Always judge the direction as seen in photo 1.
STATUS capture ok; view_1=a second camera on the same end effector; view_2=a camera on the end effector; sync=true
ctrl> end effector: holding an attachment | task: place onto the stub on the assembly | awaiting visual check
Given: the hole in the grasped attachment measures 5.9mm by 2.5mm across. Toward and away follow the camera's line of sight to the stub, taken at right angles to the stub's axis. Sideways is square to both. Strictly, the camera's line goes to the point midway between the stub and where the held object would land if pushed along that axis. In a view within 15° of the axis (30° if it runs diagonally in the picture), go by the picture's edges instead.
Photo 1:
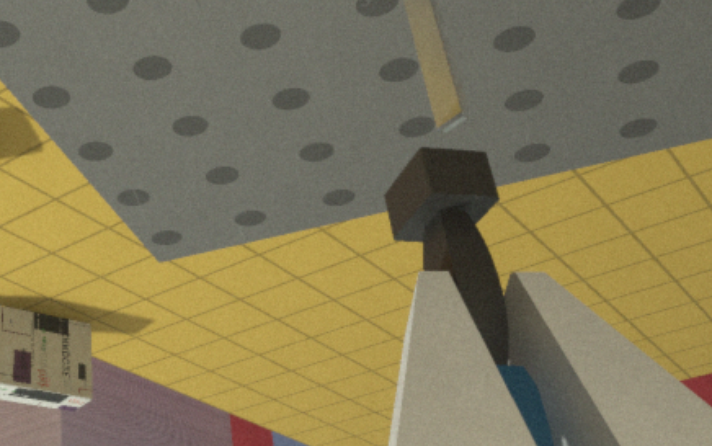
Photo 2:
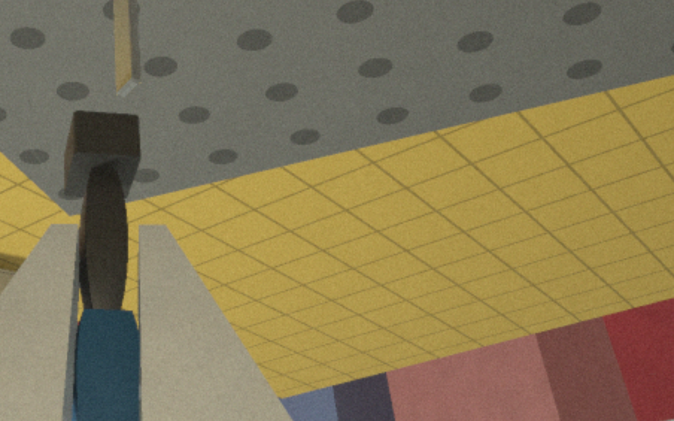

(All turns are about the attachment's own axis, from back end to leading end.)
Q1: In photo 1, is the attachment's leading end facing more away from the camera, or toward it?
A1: away

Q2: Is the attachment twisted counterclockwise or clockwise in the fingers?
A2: clockwise

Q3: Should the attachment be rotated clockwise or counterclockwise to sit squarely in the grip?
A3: counterclockwise
